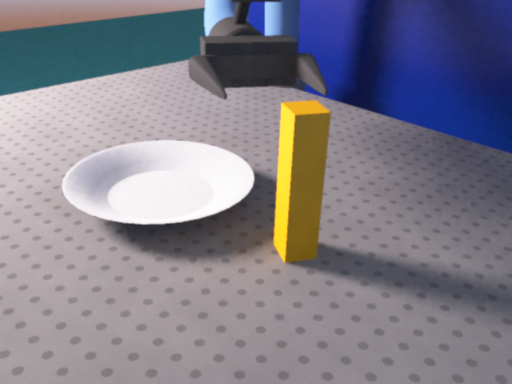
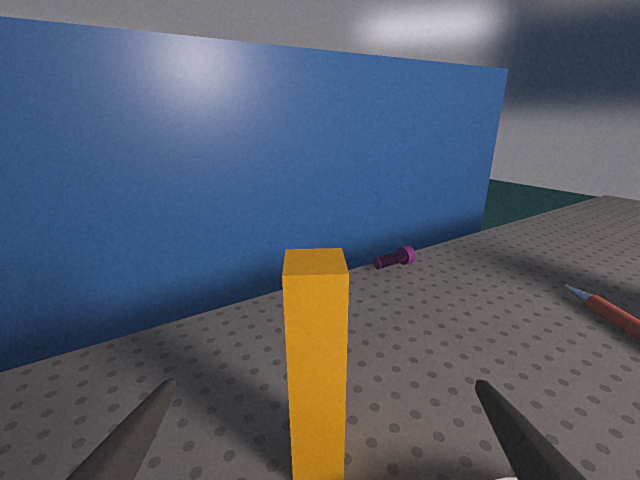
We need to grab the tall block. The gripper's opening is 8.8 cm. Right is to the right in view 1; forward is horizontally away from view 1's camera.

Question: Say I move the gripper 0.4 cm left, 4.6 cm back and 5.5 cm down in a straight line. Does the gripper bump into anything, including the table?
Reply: No
